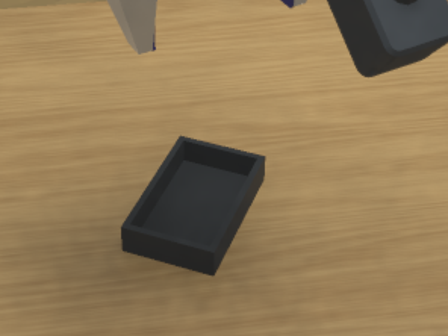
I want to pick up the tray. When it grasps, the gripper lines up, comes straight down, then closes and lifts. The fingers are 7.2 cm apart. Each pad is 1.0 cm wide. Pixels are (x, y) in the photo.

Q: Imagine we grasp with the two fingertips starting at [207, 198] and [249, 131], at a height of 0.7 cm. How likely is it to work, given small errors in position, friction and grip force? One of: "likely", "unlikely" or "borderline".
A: likely
